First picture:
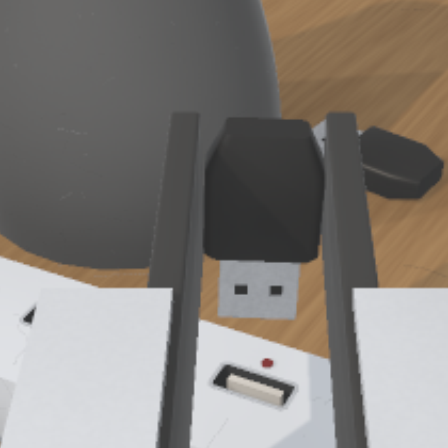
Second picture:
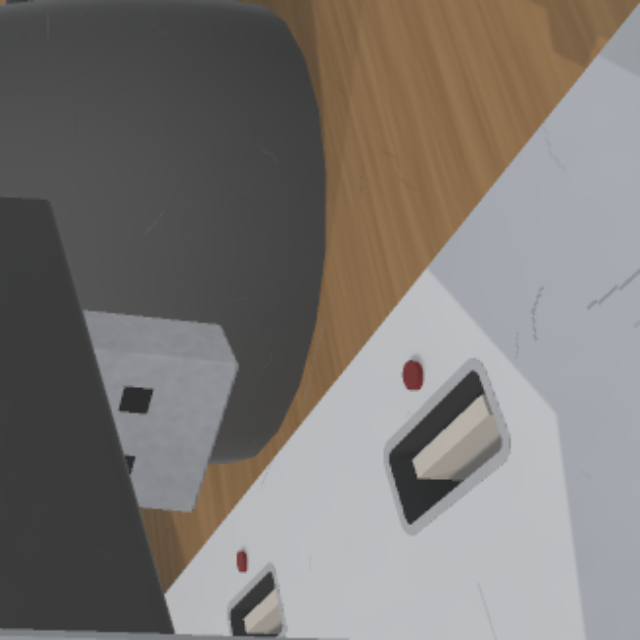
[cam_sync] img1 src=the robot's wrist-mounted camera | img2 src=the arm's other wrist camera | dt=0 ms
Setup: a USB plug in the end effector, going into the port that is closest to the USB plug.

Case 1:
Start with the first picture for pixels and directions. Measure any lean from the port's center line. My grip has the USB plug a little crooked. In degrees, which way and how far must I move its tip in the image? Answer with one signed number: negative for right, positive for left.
-3°
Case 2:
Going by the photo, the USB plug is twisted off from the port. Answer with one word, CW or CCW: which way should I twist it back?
CW
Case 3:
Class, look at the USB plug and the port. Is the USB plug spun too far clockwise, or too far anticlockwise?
anticlockwise
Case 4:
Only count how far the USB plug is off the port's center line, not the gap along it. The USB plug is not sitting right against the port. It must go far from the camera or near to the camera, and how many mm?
Near to the camera, by 1.3 mm.
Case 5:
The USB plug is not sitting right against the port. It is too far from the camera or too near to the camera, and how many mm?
Too far from the camera, by 1.3 mm.
